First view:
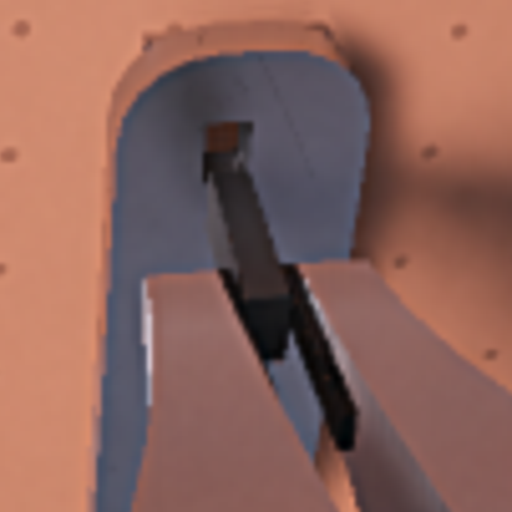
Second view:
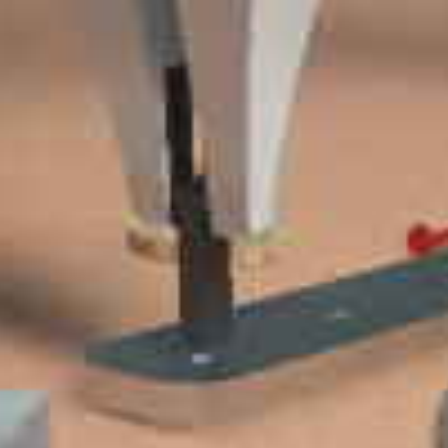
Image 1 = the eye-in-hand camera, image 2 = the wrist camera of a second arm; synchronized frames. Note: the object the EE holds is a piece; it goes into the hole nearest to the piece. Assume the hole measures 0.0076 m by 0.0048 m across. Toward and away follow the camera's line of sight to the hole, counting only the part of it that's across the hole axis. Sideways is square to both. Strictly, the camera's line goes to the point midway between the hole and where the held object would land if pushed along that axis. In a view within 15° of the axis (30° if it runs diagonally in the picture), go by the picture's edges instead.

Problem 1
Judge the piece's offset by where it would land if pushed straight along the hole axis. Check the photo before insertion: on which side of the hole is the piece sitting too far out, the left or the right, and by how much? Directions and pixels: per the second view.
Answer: The right, 2.9 mm
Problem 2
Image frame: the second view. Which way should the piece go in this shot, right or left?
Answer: It should go left.
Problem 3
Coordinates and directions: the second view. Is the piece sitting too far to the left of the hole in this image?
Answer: No
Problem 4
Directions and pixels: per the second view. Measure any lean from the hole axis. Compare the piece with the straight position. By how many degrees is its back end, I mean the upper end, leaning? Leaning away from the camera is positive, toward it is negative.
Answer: -10°
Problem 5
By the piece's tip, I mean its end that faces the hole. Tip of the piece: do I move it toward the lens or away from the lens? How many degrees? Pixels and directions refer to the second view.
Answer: Toward the lens, 10°
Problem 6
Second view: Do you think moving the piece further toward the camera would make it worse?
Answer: No
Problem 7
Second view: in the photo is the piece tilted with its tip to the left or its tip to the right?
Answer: right
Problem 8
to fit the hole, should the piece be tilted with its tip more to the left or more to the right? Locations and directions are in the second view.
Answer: left
